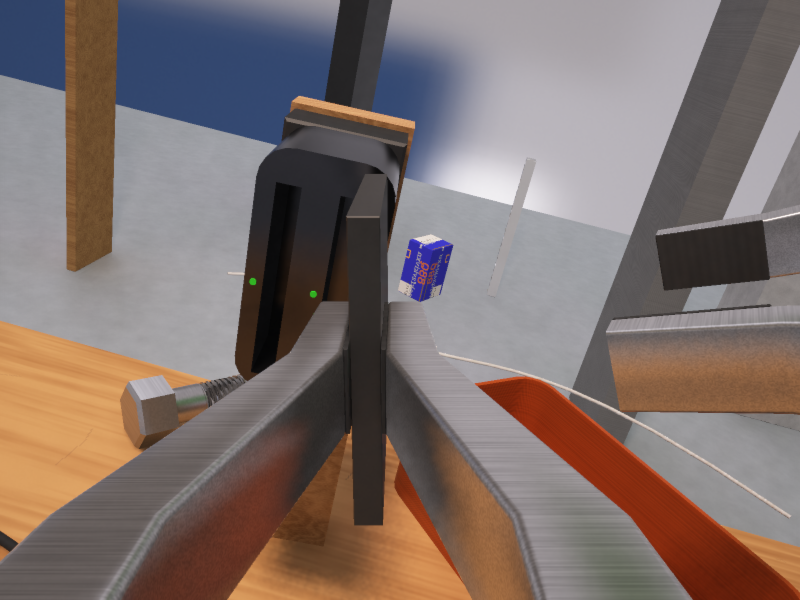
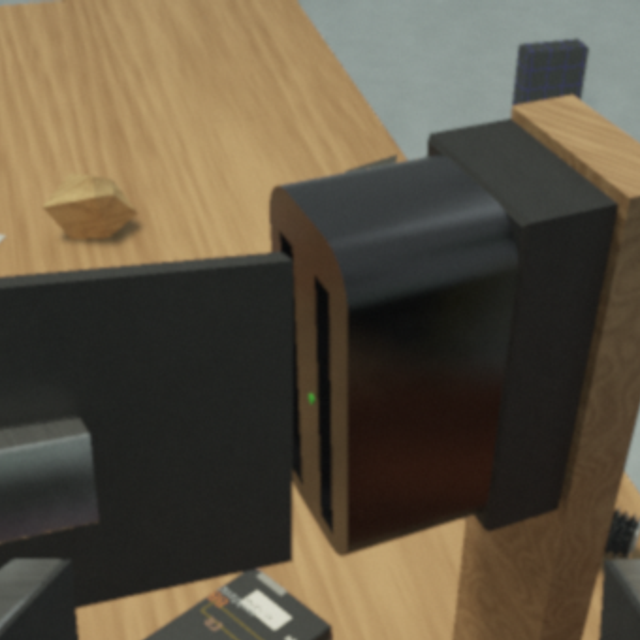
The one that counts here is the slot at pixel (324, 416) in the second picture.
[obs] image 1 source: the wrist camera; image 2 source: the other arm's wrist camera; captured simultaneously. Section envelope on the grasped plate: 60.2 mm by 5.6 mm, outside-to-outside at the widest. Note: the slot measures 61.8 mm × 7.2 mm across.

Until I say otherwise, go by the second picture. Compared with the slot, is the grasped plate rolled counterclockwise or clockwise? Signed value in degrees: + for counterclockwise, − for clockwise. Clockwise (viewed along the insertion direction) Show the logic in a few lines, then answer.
Across its leading end, its midline runs from (287, 255) to (287, 554)
Matched to the slot, that would run from (301, 270) to (276, 536)
So it's rolled about 12° counterclockwise
=> 12
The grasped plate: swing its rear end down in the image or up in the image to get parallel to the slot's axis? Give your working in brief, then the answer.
Leading end at (287, 417)
30 mm back along its center line: (128, 442)
If it were straight, that would be at (130, 459)
The difference has a component of 16.5 px up in the image
At about 5.75 px/mm, that's 16.5 / 5.75 = 2.9 mm
Its rear end leans asin(2.9 / 30) = 6° that way, so its leading end points down in the image
=> Down
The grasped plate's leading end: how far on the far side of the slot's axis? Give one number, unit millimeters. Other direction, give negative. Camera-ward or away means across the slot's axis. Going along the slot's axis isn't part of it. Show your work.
The second picture: leading end at (287, 417), slot at (324, 416)
The first picture: leading end at (377, 286), slot at (334, 298)
Let g be the gap along the axis, d the offset away from the second picture's camera, and s the offset downward in the second picture
s ≈ -1.7 mm
In the second picture it looks 6.7 mm out along the axis: 0.95 g + 0.3 d = 6.7
In the first picture it looks 10.2 mm across the axis (right is positive): -0.7 d + 0.71 s = 10.2
Solving: g = 12.2 mm, d = -16.3 mm
=> -16.3
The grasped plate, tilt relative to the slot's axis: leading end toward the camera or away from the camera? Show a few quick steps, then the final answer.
If it were straight, the grasped plate would be seen about 75° from end-on
It's seen about 70° from end-on
Its rear end leans 75 - 70 = 5° toward the camera, so its leading end points away from the camera
=> Away
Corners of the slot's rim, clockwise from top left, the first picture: (340, 195), (366, 201), (329, 387), (307, 383)
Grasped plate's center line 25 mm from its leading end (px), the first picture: (373, 316)
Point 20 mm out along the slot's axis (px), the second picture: (231, 441)
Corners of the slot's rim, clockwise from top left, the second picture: (314, 274), (329, 293), (333, 534), (320, 514)
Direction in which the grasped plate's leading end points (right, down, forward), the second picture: [0.89, -0.20, 0.41]
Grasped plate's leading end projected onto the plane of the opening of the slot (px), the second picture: (346, 401)
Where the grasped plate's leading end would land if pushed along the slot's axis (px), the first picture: (380, 269)
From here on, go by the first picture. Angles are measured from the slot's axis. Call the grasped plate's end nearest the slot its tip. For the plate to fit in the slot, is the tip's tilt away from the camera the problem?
Yes
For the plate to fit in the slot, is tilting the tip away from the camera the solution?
No
